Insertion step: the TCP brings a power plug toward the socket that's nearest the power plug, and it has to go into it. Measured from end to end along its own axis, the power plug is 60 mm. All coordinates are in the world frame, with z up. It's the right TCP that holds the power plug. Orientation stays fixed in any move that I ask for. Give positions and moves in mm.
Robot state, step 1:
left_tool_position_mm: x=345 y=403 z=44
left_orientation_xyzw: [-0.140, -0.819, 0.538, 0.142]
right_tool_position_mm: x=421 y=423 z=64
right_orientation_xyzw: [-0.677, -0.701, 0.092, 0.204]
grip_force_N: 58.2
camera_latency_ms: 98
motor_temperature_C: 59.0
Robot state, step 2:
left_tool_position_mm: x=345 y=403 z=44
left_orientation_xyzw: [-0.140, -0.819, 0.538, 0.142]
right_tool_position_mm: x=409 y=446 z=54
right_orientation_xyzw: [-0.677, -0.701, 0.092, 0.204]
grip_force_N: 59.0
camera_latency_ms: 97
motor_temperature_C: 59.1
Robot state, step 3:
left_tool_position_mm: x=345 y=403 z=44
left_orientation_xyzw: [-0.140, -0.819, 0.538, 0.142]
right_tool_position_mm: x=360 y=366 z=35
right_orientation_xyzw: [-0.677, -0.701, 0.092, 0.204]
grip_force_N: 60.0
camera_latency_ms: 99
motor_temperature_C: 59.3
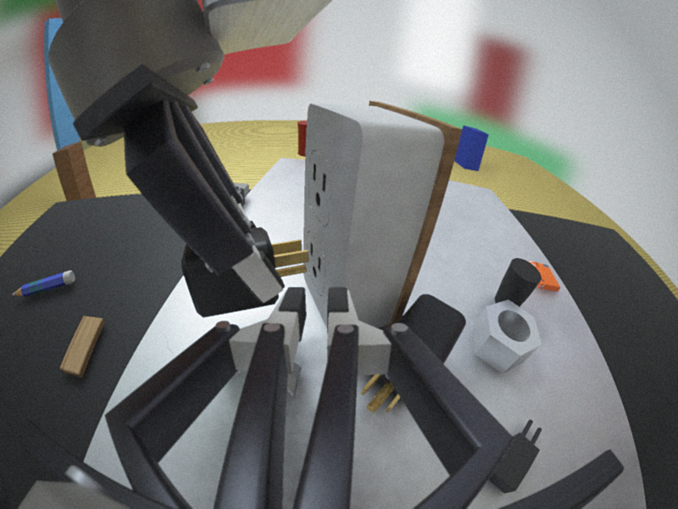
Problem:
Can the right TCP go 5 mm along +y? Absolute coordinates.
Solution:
x=360 y=371 z=35
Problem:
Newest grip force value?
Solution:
60.0 N
